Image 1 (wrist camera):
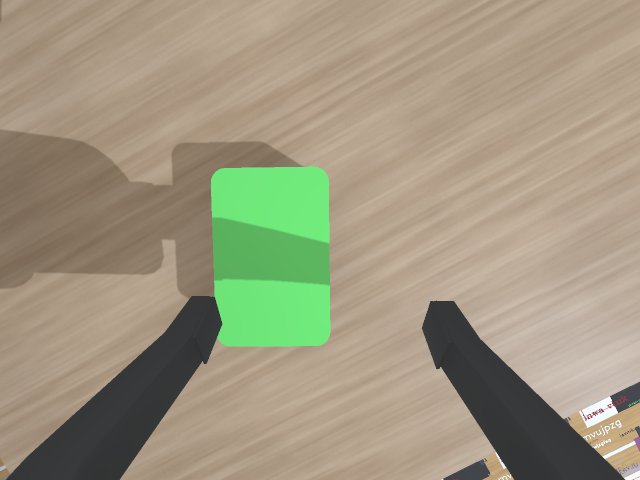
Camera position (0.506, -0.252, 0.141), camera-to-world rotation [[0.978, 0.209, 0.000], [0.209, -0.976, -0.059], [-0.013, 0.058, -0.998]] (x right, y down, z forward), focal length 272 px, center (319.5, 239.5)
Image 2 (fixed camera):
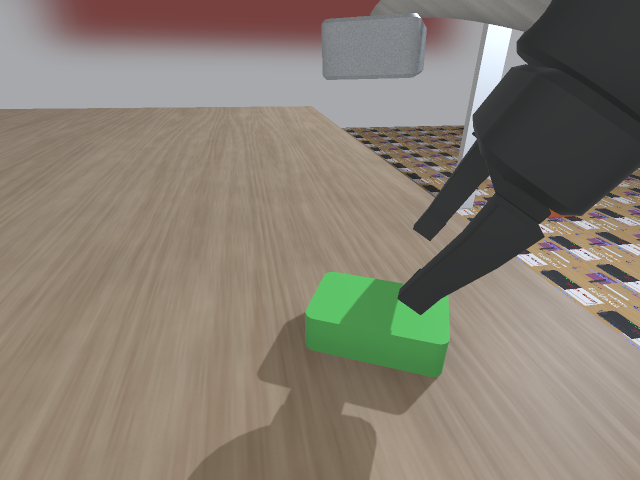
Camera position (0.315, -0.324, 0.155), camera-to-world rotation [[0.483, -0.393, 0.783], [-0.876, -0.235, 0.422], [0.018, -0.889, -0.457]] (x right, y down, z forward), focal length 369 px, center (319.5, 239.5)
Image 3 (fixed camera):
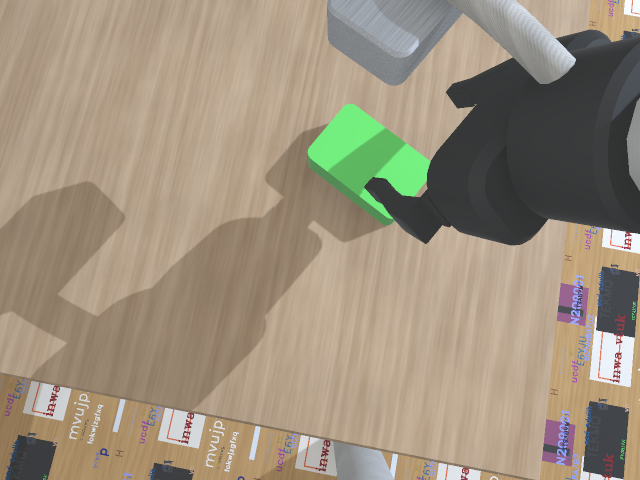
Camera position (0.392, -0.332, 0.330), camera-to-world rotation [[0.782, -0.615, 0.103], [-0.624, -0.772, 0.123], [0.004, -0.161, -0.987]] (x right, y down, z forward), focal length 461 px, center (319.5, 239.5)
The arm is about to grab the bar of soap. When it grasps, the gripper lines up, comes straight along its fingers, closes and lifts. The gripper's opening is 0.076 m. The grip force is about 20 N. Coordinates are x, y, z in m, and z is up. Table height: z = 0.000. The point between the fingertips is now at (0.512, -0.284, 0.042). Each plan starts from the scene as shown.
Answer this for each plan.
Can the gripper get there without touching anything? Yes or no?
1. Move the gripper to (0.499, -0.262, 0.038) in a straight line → Yes
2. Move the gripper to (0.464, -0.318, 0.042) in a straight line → Yes
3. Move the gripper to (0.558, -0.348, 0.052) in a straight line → Yes
